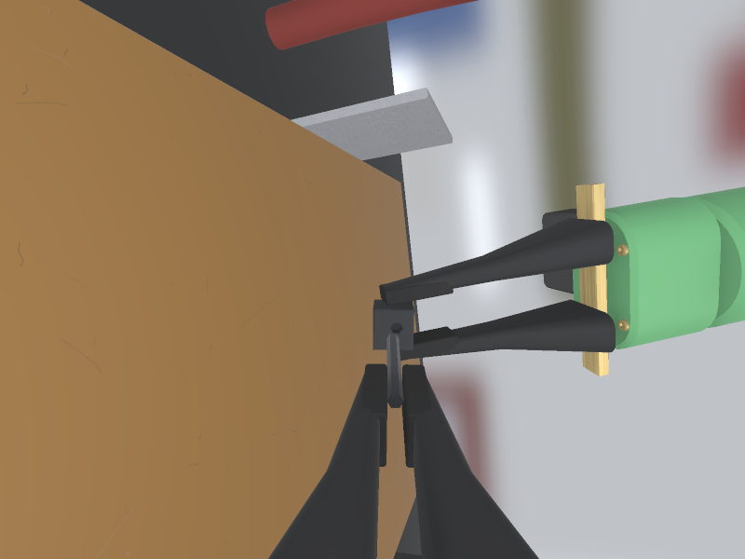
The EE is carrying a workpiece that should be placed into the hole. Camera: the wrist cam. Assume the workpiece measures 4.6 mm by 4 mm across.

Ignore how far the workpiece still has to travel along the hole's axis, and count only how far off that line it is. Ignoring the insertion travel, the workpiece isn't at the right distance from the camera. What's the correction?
Bring it closer to the camera.
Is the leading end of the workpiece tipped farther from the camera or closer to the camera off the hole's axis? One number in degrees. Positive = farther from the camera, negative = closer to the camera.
0
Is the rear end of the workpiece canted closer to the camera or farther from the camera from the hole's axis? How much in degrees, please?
0°
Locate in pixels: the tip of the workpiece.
(392, 338)
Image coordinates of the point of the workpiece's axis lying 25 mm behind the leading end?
(393, 363)
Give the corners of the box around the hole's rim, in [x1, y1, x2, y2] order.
[390, 323, 401, 333]
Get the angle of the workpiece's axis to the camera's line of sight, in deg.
19
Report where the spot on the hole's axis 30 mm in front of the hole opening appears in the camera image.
(398, 356)
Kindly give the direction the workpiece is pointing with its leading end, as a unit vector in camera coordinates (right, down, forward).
[0.04, -0.20, 0.98]
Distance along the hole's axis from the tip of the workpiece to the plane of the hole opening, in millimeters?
6.7 mm
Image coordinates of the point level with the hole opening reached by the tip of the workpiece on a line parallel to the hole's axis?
(392, 332)
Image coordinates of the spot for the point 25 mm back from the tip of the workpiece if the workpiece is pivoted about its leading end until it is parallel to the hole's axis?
(393, 363)
